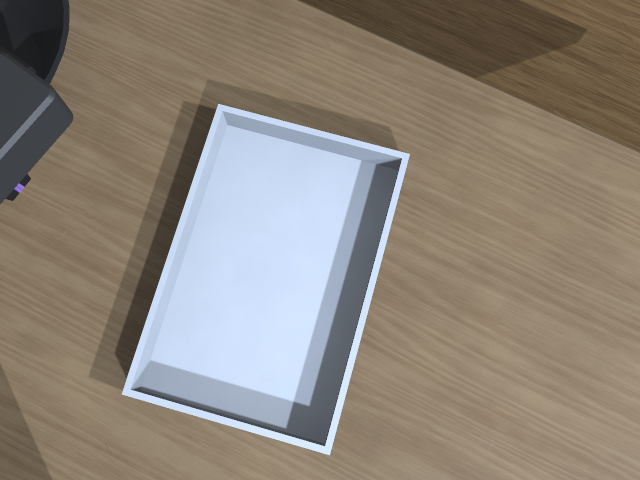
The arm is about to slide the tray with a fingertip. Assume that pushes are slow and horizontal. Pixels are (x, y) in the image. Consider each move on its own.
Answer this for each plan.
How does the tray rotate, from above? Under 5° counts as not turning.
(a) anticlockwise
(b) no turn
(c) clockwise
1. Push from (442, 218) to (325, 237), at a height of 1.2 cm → a
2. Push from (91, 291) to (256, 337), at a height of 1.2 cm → a
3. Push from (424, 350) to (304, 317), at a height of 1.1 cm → c
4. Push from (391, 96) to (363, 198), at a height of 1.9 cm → c
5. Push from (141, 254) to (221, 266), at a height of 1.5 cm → b
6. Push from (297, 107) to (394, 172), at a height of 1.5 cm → c
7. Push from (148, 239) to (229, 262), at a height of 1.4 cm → b
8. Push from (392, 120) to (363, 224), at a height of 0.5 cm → c
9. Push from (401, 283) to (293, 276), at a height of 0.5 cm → b
